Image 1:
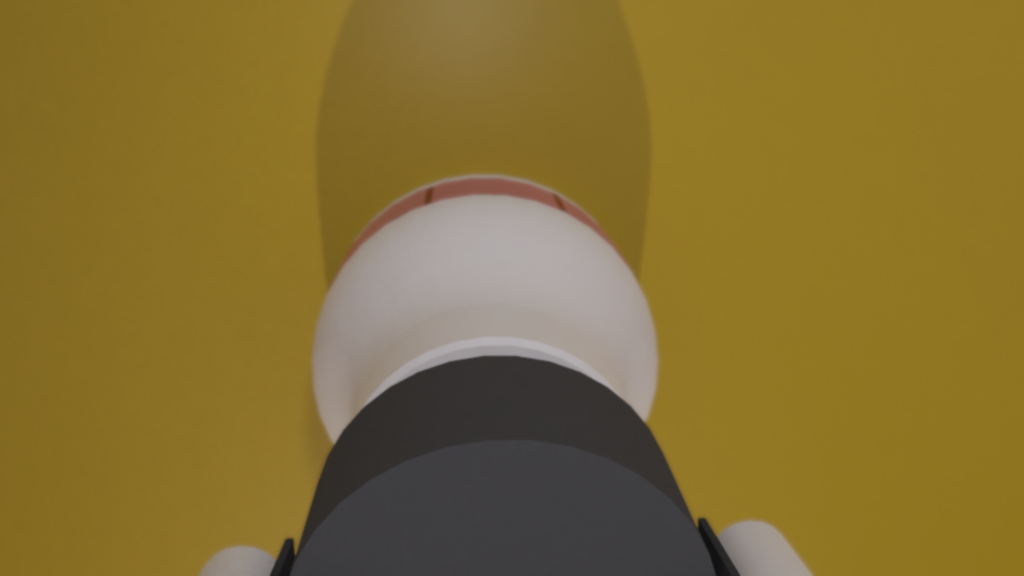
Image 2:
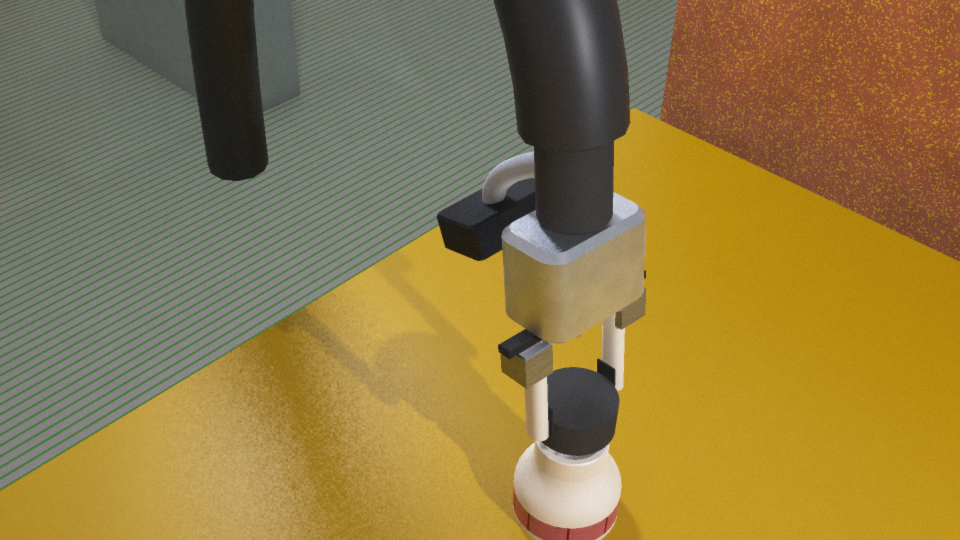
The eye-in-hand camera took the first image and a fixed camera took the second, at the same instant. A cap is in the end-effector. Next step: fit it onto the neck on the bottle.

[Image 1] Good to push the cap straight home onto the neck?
Yes. It's lined up and straight, so push it straight on.
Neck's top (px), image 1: [494, 479]
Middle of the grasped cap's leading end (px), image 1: [496, 520]
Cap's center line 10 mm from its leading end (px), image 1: [499, 563]
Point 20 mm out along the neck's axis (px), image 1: [500, 556]
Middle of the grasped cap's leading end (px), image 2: [573, 423]
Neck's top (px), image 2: [572, 435]
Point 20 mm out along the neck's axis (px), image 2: [575, 414]
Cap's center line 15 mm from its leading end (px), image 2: [575, 407]
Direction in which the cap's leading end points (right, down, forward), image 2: [-0.02, 0.77, 0.64]
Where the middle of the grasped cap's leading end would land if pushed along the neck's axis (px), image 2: [572, 436]
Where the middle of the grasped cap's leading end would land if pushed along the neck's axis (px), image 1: [493, 479]

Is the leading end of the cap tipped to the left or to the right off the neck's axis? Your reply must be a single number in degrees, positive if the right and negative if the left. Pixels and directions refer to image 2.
0
